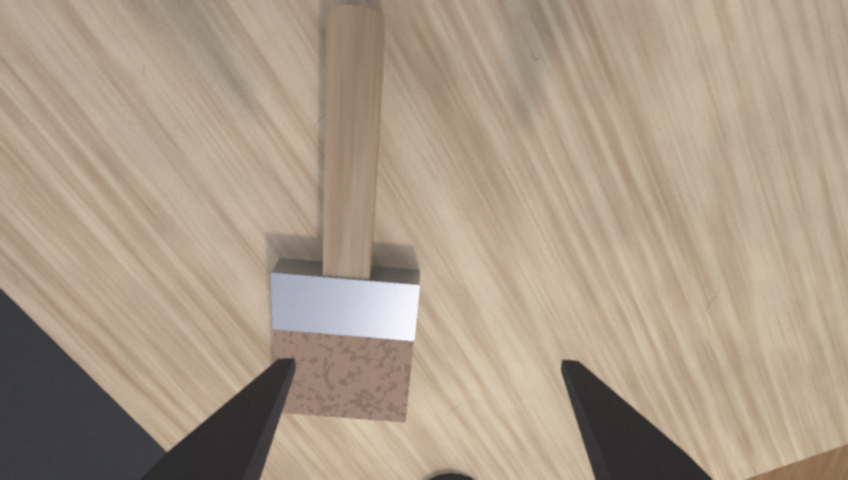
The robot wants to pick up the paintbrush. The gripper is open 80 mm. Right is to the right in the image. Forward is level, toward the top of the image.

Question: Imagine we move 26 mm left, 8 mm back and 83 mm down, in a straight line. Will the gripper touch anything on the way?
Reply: Yes.

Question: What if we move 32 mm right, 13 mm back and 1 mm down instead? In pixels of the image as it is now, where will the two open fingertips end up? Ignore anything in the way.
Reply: [401, 394] and [657, 396]

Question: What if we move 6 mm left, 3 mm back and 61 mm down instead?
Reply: [316, 276] and [512, 277]
